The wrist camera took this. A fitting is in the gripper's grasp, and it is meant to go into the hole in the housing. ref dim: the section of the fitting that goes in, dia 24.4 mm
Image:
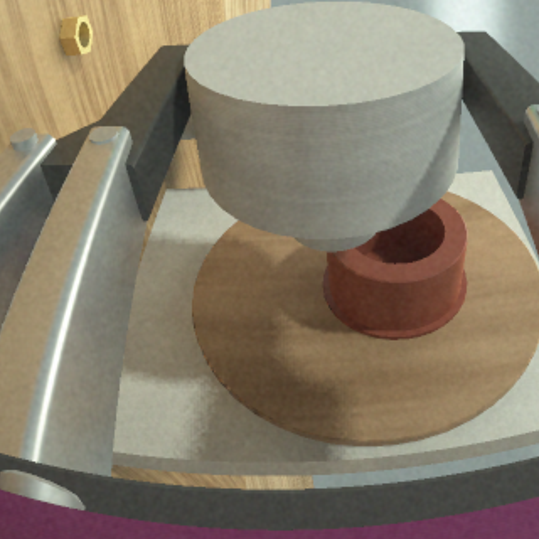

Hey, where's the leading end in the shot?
x=333, y=219
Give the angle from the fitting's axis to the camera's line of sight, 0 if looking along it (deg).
49.4
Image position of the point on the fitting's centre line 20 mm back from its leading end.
x=329, y=152
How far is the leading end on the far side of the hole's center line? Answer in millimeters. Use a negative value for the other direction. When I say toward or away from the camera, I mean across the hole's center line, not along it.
-11
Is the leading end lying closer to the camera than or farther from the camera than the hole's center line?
Closer
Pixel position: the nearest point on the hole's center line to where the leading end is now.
x=397, y=192
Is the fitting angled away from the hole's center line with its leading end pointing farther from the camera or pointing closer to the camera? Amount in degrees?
0.0 degrees
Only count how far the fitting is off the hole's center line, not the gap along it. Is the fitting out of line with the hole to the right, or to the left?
left
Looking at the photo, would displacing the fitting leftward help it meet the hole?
No
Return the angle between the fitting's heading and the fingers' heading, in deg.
90.0
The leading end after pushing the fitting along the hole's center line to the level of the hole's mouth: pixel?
x=336, y=257
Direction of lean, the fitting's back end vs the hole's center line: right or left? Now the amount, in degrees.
0.0 degrees
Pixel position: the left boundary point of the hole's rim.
x=347, y=230
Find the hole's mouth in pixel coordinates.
x=396, y=229
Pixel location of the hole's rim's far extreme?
x=393, y=199
